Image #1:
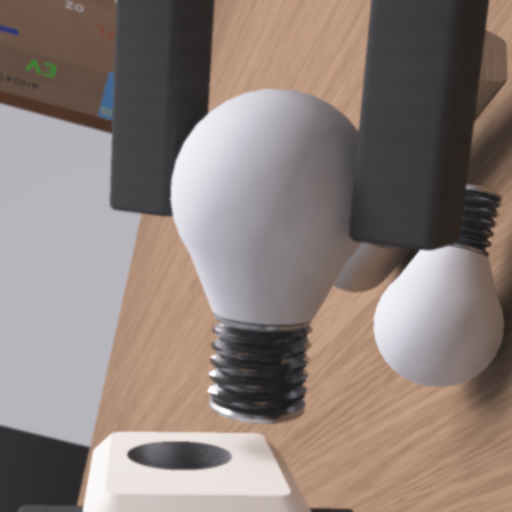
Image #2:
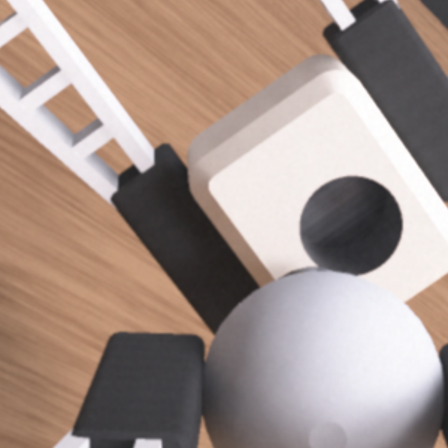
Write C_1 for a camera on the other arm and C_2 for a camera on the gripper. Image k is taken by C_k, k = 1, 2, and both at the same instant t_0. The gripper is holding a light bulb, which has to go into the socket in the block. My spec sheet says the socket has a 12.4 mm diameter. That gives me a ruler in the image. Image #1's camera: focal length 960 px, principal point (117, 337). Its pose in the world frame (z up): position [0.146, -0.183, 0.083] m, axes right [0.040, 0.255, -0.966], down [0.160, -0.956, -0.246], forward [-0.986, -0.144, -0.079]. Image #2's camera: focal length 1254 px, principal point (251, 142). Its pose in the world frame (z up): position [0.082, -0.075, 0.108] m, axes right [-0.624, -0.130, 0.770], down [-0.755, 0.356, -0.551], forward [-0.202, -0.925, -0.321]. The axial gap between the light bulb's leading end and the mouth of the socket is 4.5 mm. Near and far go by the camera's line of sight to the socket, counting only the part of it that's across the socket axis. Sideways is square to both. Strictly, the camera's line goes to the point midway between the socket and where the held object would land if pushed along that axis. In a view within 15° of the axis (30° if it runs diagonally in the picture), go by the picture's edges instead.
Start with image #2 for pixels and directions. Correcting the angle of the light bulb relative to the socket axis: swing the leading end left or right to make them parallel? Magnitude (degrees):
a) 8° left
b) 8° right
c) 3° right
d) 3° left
d
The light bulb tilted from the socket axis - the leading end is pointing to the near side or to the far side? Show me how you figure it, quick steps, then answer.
If it were straight, the light bulb would be seen about 21° from end-on
It's seen about 17° from end-on
Its back end leans 21 - 17 = 4° to the near side, so its leading end points to the far side
Final answer: Far side
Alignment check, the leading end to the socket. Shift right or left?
Right
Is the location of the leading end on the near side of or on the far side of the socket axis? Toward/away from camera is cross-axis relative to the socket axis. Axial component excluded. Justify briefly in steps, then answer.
Image #2: leading end at (312, 314), socket at (351, 226)
Image #1: leading end at (256, 409), socket at (179, 454)
Let g be the gap along the axis, d the offset away from image #2's camera, and s the offset to the right in image #2
s ≈ -8.2 mm
In image #2 it looks 6.8 mm out along the axis: 0.31 g + 0.95 d + 0.09 s = 6.8
In image #1 it looks 5.7 mm out along the axis: 0.96 g + 0.27 d + 0.05 s = 5.7
Solving: g = 4.6 mm, d = 6.4 mm
Final answer: Far side
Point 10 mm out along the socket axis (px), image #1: (180, 371)
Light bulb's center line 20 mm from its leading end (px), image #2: (319, 371)
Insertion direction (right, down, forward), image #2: [-0.07, -0.21, 0.98]
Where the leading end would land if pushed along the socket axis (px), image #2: (307, 301)
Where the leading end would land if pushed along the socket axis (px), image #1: (255, 445)
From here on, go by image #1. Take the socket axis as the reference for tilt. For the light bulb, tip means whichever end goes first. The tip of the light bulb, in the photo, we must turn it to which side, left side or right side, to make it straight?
right
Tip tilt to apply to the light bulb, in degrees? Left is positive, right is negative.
-2°
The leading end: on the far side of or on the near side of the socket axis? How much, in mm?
5.3 mm to the far side
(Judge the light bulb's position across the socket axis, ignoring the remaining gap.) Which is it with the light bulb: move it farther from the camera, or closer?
Move it closer to the camera, 5.3 mm.
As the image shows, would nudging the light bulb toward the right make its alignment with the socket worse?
Yes
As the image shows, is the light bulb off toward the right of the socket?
Yes
